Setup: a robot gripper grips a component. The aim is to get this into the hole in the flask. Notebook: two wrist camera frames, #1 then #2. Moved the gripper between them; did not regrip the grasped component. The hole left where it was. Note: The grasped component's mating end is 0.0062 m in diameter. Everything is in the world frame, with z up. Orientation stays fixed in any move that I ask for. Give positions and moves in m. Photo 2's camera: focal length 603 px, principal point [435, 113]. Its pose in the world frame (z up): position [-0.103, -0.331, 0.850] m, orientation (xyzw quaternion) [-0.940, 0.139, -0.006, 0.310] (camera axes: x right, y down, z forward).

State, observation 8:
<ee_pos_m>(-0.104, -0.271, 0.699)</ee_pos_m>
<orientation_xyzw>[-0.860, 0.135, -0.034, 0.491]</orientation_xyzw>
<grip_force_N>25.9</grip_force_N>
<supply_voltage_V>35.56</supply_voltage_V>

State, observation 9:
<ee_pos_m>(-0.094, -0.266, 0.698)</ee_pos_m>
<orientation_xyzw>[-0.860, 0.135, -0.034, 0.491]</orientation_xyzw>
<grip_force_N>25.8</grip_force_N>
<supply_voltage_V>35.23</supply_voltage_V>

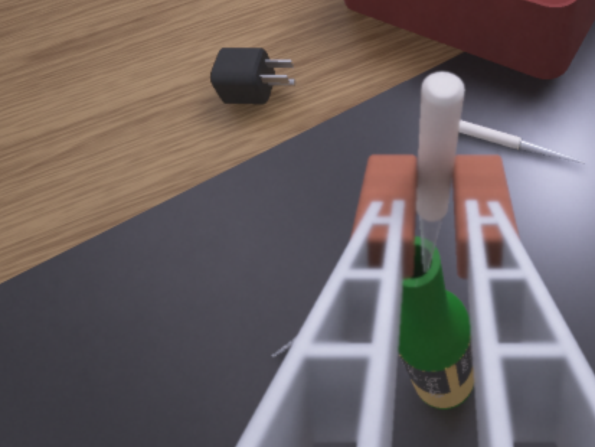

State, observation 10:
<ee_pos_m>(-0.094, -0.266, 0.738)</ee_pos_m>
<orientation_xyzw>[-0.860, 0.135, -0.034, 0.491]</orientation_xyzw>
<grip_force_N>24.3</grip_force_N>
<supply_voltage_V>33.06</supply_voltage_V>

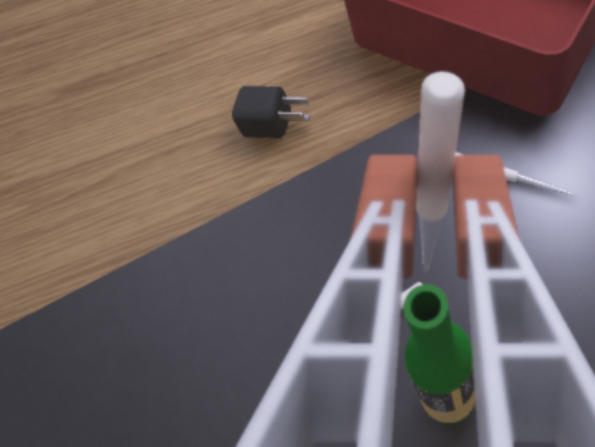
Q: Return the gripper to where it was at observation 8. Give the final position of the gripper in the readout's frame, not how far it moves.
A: (-0.104, -0.271, 0.699)
